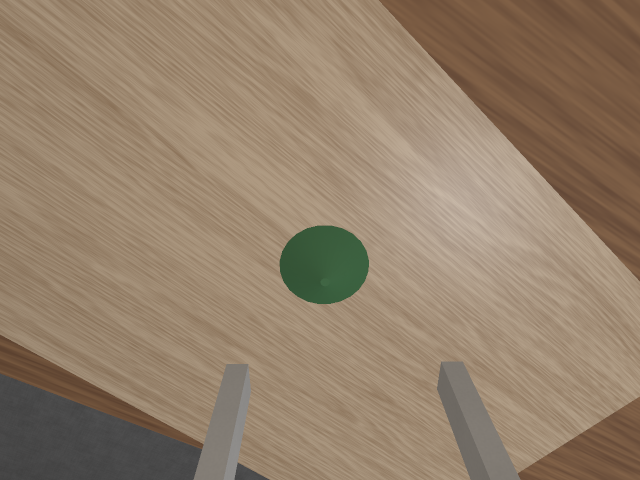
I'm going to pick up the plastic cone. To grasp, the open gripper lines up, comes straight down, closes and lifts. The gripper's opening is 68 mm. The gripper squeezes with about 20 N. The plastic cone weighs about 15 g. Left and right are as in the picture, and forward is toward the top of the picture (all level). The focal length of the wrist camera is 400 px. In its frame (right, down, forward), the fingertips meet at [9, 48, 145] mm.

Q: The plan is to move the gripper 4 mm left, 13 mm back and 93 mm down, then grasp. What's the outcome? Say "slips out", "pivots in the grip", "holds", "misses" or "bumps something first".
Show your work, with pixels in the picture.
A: Open fingertips: [267, 277] and [382, 275]
Their height above the table: 12 mm
Way in: clear.
The fingers overlap it by 7 mm from their tips.
They meet a corner or a slope.
That's too steep for friction to hold.
Answer: slips out

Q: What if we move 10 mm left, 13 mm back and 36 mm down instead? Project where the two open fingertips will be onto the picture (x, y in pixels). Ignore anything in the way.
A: [241, 339] and [389, 337]

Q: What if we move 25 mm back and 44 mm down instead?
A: [267, 348] and [405, 346]

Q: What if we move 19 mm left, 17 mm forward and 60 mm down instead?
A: [225, 258] and [366, 257]

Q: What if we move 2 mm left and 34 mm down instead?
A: [257, 318] and [411, 316]
